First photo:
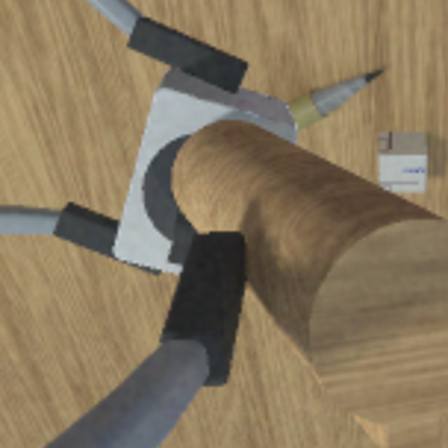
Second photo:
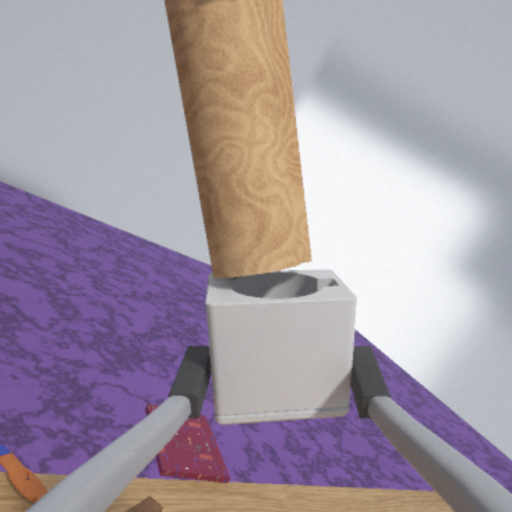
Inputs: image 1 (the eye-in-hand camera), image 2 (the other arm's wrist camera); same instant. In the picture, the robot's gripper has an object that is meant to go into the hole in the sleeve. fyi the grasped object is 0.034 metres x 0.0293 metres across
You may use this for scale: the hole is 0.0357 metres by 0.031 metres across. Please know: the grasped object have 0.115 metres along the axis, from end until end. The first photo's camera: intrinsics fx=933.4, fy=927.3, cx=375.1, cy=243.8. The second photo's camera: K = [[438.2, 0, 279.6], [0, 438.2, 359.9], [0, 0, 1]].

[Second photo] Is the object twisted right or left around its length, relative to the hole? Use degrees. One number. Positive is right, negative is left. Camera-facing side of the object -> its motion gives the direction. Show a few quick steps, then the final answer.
Across its tip, its midline runs from (208, 279) to (301, 262)
Matched to the hole, that would run from (206, 278) to (306, 263)
So it's rolled about 18° right
=> 18
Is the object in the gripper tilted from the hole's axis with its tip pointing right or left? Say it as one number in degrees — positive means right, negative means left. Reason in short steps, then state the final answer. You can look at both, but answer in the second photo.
Tip at (256, 270)
50 mm back along its center line: (231, 104)
If it were straight, that would be at (251, 97)
The difference has a component of 21.6 px left
At about 3.4 px/mm, that's 21.6 / 3.4 = 6.4 mm
Its tail end leans asin(6.4 / 50) = 7° that way, so its tip points right
=> 7
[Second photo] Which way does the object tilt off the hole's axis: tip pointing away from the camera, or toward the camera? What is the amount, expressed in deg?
Toward, 10°
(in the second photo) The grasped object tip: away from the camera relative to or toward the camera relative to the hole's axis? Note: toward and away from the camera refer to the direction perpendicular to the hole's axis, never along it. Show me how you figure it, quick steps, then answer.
The second photo: tip at (256, 270), hole at (276, 284)
The first photo: tip at (231, 178), hole at (205, 193)
Let g be the gap along the axis, d the offset away from the second photo's camera, and s the offset to the right in the second photo
s ≈ -6.6 mm
In the second photo it looks 4.5 mm out along the axis: 0.96 g + 0.28 d + 0.01 s = 4.5
In the first photo it looks 6.0 mm across the axis (right is positive): 0.97 d - 0.26 s = 6.0
Solving: g = 3.5 mm, d = 4.4 mm
=> Away
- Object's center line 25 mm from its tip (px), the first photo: (255, 197)
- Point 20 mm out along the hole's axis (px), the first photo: (203, 214)
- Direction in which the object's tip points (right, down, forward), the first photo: [-0.35, -0.24, 0.91]
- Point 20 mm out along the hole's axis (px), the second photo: (276, 221)
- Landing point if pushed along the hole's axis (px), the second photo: (256, 280)
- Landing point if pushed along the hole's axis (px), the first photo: (231, 175)
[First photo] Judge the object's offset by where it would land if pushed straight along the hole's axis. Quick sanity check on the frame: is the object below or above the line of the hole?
Above
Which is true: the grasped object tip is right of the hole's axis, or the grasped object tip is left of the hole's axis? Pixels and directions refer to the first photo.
Right
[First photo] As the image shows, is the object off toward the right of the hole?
Yes
